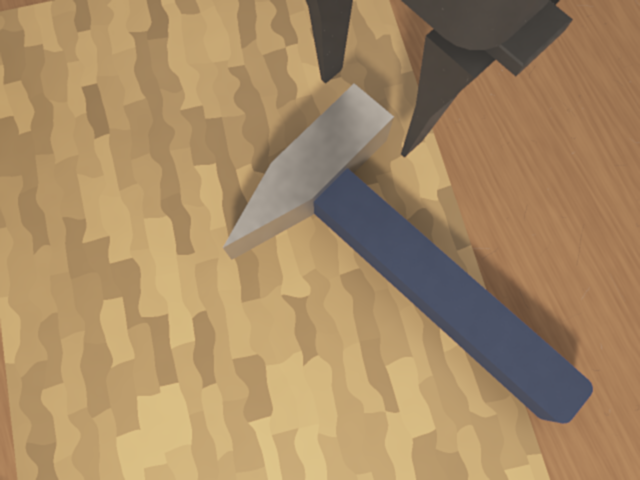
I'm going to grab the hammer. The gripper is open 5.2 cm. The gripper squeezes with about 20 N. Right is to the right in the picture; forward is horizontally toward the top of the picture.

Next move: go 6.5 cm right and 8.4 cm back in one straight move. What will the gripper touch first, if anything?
The hammer
